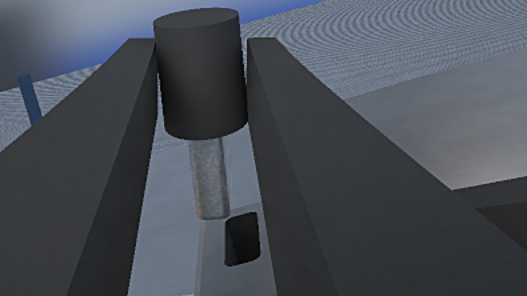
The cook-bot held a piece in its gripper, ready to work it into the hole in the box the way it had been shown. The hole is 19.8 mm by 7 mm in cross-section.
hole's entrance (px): x=241, y=237
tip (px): x=215, y=199
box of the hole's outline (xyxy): [224, 210, 261, 268]
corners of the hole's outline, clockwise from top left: x=225, y=218, x=257, y=210, x=261, y=258, x=224, y=268
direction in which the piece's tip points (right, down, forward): [0.10, 0.99, 0.10]
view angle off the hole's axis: 64.0 degrees
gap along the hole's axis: 8.9 mm
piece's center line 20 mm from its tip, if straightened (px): x=184, y=103
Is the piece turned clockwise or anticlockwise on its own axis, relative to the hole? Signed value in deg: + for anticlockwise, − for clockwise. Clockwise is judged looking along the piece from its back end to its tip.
-0.7
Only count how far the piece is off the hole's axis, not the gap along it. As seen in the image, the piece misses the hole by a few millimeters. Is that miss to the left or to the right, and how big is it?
To the left, 2.7 mm
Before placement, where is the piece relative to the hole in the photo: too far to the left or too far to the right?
It's too far to the left.
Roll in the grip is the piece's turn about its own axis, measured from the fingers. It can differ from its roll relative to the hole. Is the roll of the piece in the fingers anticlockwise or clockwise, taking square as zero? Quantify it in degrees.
3.3 degrees clockwise
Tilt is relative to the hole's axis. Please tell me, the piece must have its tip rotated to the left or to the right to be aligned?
To the right.
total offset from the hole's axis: 2.7 mm
